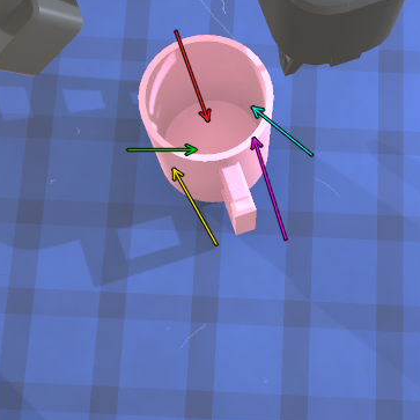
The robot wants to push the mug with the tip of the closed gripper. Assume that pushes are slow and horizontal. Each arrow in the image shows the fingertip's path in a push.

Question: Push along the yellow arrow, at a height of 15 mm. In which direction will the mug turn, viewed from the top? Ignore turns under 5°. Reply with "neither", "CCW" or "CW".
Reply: CW
